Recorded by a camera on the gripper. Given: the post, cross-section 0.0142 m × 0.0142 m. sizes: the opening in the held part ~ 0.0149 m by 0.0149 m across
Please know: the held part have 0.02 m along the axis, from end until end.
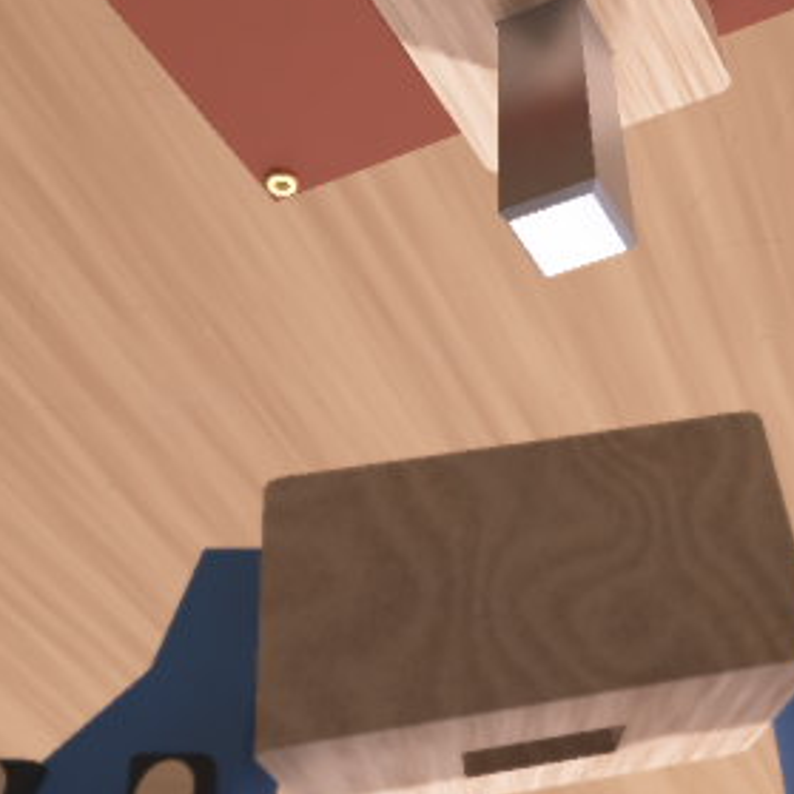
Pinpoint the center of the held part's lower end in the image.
[516, 522]

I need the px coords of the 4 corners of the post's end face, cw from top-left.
[509, 222], [592, 193], [626, 249], [547, 276]

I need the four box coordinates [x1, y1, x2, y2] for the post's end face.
[509, 193, 626, 276]

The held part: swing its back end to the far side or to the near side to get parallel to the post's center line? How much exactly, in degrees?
14° to the near side

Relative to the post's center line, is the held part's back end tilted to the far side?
Yes

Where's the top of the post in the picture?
[569, 236]

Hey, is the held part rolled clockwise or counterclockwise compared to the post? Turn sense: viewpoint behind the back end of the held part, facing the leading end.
Clockwise

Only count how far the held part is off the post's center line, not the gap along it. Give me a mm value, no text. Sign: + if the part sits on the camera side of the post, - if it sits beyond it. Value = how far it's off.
-2.6

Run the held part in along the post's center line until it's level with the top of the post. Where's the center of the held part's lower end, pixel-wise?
[512, 252]

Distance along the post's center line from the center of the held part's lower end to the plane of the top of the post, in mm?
36.0 mm

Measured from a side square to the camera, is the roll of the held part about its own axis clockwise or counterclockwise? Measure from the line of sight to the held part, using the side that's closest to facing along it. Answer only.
Clockwise

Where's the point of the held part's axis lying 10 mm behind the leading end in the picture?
[529, 632]

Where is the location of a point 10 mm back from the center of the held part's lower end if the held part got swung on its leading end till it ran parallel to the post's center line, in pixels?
[517, 624]

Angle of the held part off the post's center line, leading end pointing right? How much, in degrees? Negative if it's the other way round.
-6
